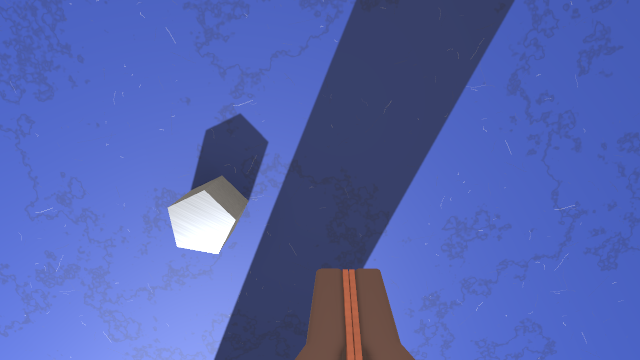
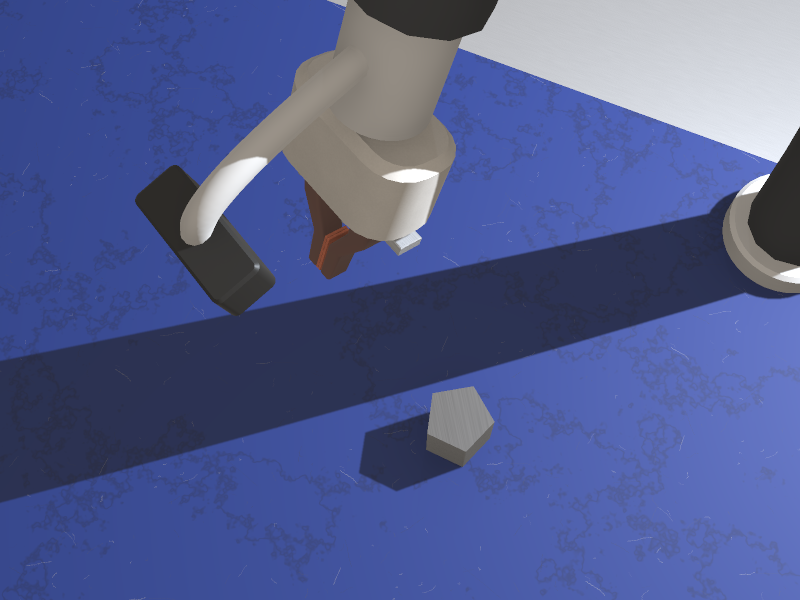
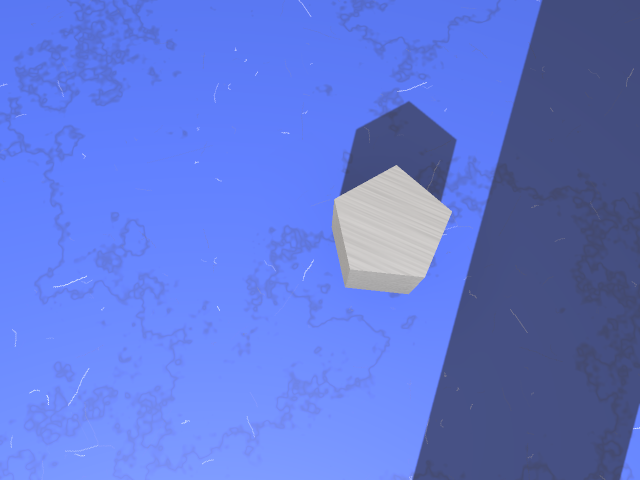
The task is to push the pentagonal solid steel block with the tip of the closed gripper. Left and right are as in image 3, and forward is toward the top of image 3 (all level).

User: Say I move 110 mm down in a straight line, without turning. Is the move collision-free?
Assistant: Yes.
